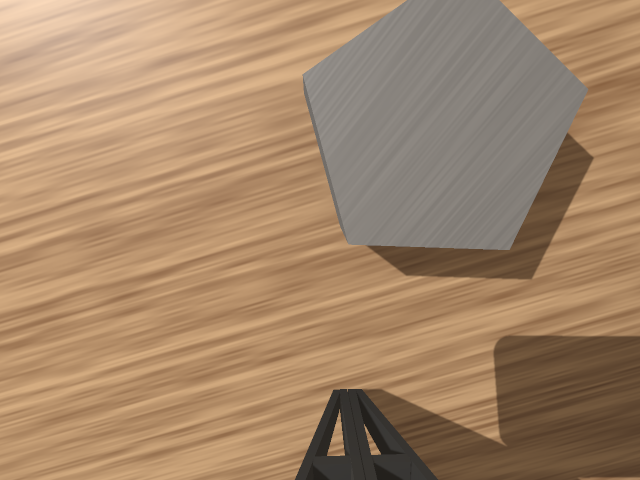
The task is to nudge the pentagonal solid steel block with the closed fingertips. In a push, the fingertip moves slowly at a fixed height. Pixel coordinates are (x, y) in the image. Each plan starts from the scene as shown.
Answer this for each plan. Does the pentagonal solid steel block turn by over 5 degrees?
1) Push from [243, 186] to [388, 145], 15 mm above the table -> No
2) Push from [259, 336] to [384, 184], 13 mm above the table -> No
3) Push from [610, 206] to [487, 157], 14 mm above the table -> No
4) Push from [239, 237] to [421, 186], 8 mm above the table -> Yes
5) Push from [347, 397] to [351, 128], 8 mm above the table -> Yes
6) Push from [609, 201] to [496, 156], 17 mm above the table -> No
